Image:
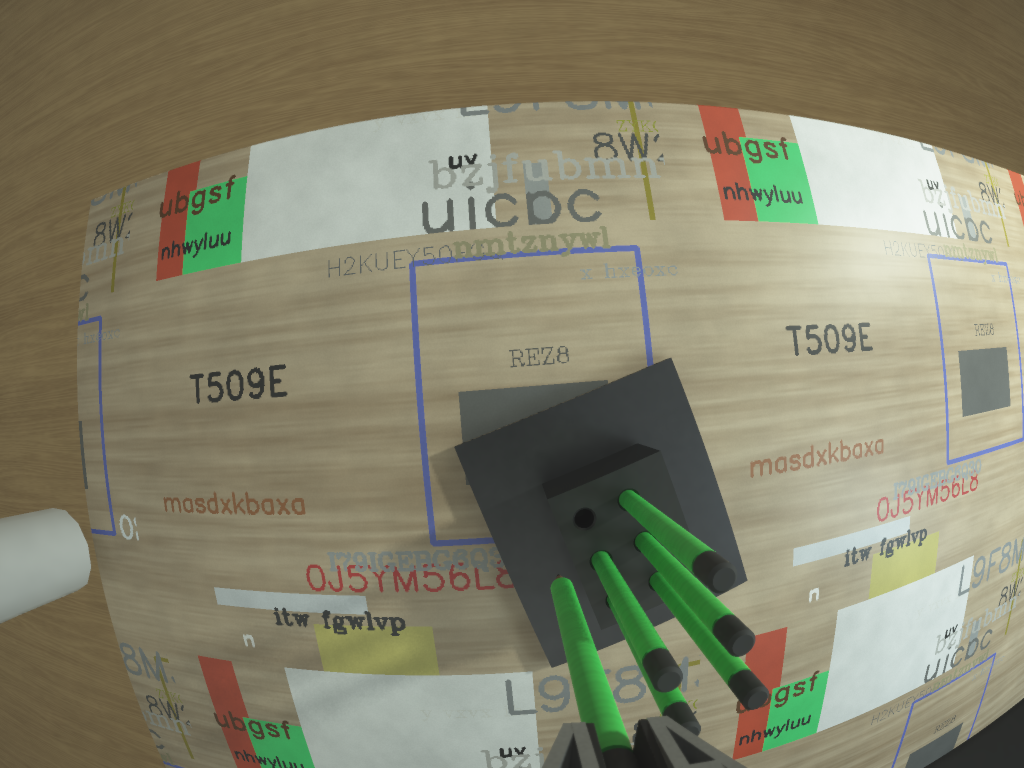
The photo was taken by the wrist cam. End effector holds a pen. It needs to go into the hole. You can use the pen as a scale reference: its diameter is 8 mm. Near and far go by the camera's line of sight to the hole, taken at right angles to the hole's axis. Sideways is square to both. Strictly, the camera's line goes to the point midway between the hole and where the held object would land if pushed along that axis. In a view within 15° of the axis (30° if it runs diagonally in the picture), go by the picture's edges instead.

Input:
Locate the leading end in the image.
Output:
[558, 575]

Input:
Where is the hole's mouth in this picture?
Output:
[584, 519]

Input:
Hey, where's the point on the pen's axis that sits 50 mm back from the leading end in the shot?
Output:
[574, 630]

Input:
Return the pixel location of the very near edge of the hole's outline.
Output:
[581, 510]

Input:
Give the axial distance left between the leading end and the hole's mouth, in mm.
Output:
23 mm

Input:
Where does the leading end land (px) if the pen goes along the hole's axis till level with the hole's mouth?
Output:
[553, 557]

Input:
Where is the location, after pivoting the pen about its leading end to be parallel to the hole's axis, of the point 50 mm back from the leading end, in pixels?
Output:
[573, 633]

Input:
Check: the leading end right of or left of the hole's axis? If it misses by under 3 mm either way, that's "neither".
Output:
Left

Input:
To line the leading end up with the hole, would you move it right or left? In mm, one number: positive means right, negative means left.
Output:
18

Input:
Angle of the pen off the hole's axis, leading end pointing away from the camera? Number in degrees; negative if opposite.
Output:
1

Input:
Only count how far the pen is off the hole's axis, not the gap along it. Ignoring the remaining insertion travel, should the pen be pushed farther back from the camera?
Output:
No.
